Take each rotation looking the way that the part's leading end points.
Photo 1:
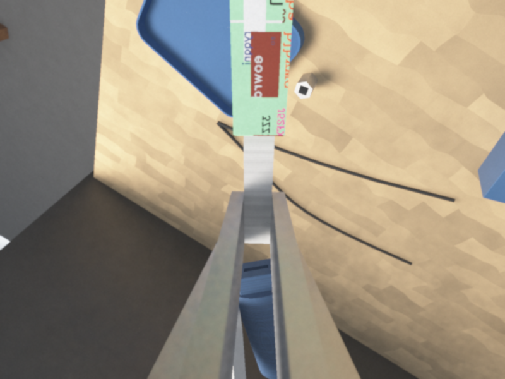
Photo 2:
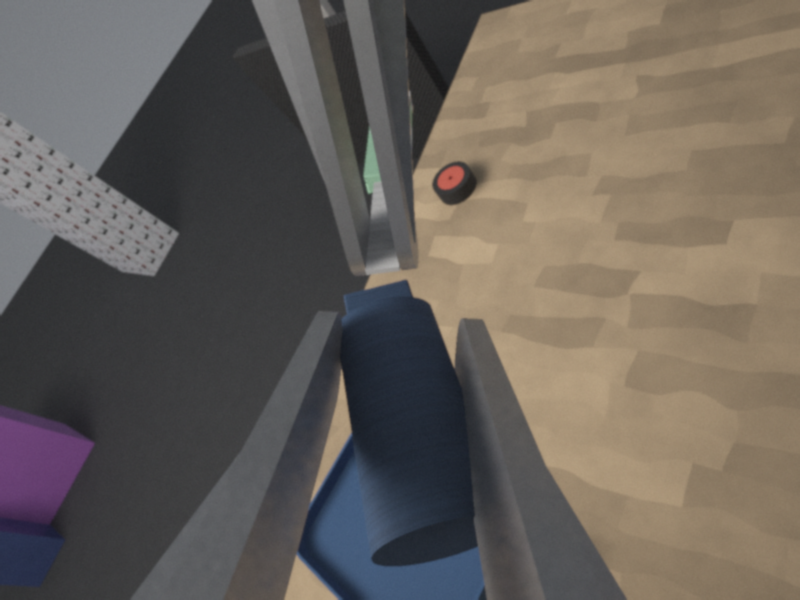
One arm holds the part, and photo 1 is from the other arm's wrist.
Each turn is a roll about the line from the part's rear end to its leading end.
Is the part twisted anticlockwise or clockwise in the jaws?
anticlockwise
